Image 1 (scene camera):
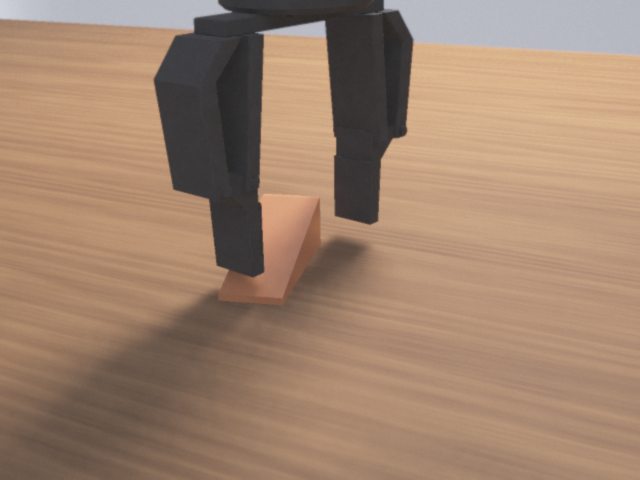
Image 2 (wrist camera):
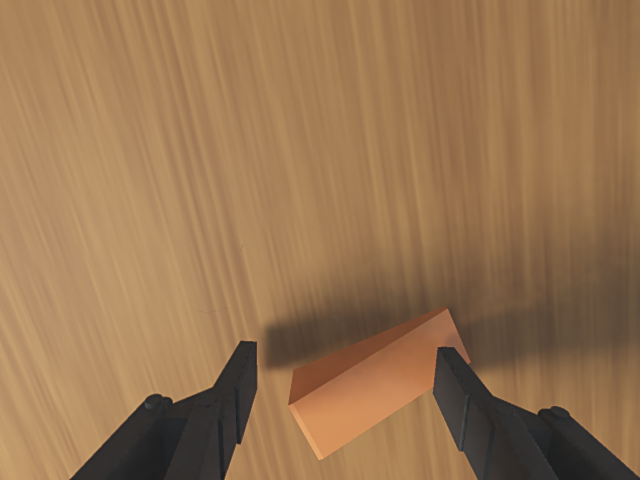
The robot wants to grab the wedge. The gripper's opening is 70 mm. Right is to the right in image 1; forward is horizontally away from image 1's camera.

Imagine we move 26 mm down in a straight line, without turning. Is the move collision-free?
No.
